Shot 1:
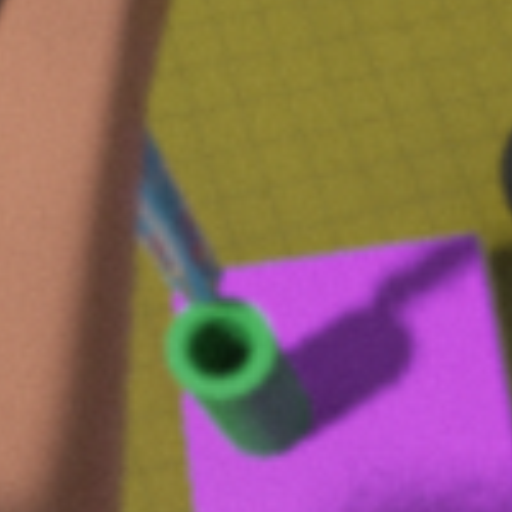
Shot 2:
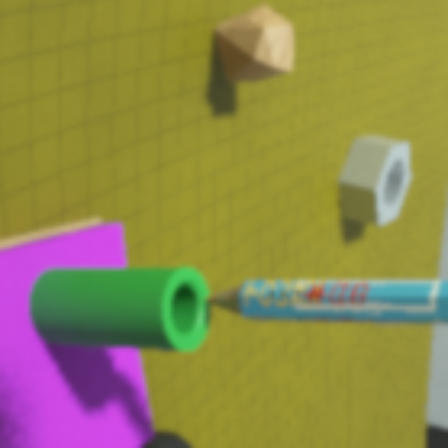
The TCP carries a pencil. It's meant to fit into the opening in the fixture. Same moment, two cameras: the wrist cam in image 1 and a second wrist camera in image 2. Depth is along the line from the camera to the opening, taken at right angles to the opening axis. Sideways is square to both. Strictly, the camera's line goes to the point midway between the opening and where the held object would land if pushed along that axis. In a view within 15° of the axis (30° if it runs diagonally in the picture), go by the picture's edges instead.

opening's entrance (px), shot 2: [187, 309]
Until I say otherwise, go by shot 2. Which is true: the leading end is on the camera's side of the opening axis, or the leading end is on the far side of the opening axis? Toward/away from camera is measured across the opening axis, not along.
far side
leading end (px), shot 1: [212, 304]
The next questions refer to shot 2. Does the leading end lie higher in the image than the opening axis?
yes
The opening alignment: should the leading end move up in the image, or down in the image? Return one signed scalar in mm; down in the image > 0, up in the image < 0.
+2
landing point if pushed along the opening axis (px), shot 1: [212, 305]
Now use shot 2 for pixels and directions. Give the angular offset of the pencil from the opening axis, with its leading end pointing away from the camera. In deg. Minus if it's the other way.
0
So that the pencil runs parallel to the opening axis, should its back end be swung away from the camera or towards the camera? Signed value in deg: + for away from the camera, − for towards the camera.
0
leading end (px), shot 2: [206, 299]
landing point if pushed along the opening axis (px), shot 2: [205, 299]
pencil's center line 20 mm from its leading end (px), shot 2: [296, 301]
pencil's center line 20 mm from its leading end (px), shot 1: [182, 253]
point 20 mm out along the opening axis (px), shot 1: [189, 298]
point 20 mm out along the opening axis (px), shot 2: [279, 311]
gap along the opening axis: 0 mm
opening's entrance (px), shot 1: [219, 345]
